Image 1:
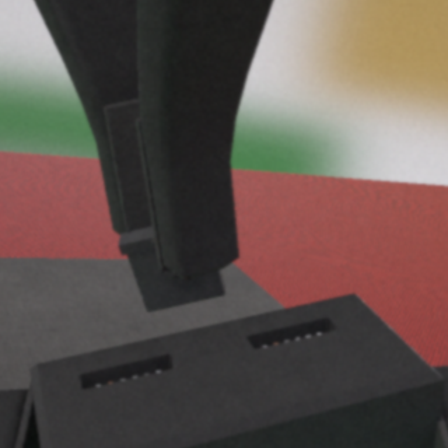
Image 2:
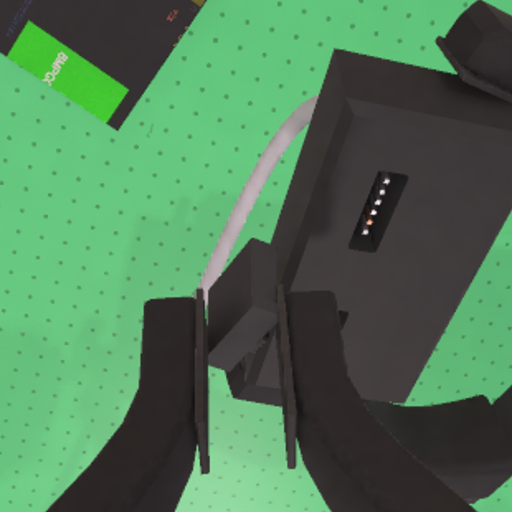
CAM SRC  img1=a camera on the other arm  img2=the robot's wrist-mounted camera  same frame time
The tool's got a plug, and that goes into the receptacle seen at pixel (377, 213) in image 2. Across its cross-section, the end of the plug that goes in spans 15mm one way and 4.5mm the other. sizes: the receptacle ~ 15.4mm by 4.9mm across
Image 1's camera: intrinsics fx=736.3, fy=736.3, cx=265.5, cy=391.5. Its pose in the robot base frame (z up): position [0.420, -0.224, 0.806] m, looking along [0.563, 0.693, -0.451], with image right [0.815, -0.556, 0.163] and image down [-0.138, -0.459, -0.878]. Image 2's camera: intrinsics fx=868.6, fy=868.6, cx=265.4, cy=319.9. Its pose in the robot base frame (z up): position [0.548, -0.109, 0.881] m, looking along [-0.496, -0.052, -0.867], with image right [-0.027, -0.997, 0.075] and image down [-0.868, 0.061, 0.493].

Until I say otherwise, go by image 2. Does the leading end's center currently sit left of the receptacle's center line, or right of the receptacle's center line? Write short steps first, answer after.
Leading end at [241, 268], receptacle at [377, 213]
Gap along the axis ≈ 1.3 mm
Pushed straight in, it lands at [240, 263]
Its miss has a component of 141.8 px left
Scale that way ≈ 6.37 px/mm
Offset = 141.8 / 6.37 = 22.3 mm
So: left
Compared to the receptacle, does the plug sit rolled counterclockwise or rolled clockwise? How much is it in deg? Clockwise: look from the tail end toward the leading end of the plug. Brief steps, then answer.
Across its leading end, its midline runs from [228, 263] to [253, 272]
Matched to the receptacle, that would run from [227, 266] to [254, 270]
So it's rolled about 15° clockwise
So: clockwise, 15°
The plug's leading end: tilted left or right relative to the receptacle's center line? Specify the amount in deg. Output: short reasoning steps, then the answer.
Leading end at [241, 268]
10 mm back along its center line: [240, 318]
If it were straight, that would be at [243, 311]
The difference has a component of 4.3 px left
At about 6.57 px/mm, that's 4.3 / 6.57 = 0.7 mm
Its tail end leans asin(0.7 / 10) = 4° that way, so its leading end points right
So: right, 4°
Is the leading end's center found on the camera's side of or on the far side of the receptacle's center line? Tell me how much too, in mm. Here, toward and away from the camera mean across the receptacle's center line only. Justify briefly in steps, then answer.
Image 2: leading end at [241, 268], receptacle at [377, 213]
Image 1: leading end at [186, 299], receptacle at [292, 332]
Let g be the gap along the axis, d the offset away from image 2's camera, and s the offset to the right in image 2
s ≈ -22.2 mm
In image 2 it looks 3.1 mm out along the axis: 0.63 g + 0.77 d + 0.1 s = 3.1
In image 1 it looks 7.4 mm out along the axis: 0.87 g - 0.33 d - 0.37 s = 7.4
Solving: g = 1.3 mm, d = 5.9 mm
So: far side, 5.9 mm
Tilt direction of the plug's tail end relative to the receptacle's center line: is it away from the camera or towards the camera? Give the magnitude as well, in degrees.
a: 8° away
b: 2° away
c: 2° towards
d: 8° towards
a
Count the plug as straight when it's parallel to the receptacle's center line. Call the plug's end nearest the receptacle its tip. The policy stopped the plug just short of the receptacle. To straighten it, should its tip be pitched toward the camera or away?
Its tip should be pitched away from the camera.
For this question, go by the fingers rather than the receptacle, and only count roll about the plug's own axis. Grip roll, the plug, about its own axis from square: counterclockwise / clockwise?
clockwise
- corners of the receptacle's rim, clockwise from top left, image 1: [245, 336], [327, 317], [339, 329], [254, 349]
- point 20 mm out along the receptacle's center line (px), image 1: [286, 221]
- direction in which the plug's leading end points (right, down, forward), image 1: [0.21, 0.78, 0.58]
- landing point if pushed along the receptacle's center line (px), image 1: [187, 305]
